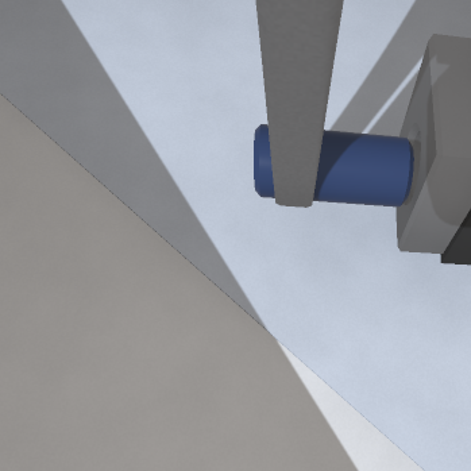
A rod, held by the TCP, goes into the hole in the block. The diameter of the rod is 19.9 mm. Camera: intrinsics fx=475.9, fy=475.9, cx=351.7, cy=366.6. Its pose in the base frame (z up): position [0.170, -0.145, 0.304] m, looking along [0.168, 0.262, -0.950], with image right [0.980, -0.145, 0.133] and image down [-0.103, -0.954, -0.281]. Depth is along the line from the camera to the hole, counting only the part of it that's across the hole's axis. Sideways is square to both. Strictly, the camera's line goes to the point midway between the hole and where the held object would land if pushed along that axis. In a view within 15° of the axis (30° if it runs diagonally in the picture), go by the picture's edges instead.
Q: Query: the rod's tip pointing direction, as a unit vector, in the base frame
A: [0.99, -0.14, 0.00]
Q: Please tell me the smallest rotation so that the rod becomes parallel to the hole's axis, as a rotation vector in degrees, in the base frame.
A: [0, 0, 0]
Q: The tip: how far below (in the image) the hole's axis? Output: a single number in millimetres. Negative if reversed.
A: 2.5
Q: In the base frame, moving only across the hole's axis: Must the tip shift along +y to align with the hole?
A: yes
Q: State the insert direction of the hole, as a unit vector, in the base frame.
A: [0.99, -0.14, 0.00]
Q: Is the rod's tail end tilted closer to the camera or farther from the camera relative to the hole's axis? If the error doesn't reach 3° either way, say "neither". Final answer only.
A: neither
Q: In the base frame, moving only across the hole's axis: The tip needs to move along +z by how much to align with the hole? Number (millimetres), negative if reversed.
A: -5.4
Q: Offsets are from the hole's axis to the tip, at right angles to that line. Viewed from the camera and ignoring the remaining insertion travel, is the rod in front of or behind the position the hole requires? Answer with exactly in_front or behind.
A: in_front
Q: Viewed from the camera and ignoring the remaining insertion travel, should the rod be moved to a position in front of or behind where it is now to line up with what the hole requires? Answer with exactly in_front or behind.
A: behind
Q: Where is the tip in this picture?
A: (406, 173)
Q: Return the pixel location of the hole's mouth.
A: (410, 165)
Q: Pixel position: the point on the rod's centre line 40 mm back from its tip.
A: (275, 162)
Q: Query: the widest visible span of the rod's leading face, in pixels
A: 59 px
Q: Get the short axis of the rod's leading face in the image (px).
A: 12 px
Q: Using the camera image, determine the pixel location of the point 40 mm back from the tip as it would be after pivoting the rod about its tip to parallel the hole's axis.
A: (275, 162)
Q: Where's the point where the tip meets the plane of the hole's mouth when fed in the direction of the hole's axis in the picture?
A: (415, 174)
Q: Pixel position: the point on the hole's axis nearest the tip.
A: (401, 164)
